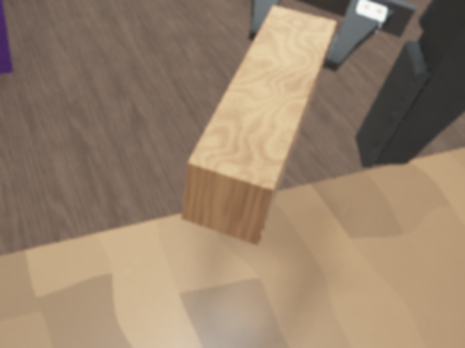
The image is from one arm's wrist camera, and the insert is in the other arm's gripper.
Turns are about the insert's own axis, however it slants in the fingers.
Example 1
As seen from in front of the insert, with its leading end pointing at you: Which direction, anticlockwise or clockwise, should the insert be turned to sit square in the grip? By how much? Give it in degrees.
clockwise, 7 deg
